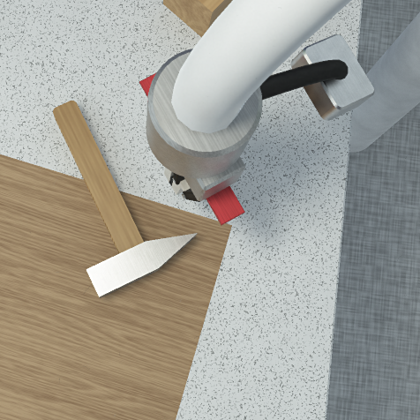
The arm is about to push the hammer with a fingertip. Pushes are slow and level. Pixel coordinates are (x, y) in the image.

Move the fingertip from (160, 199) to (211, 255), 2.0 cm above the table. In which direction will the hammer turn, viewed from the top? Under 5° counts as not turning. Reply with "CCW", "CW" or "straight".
CW
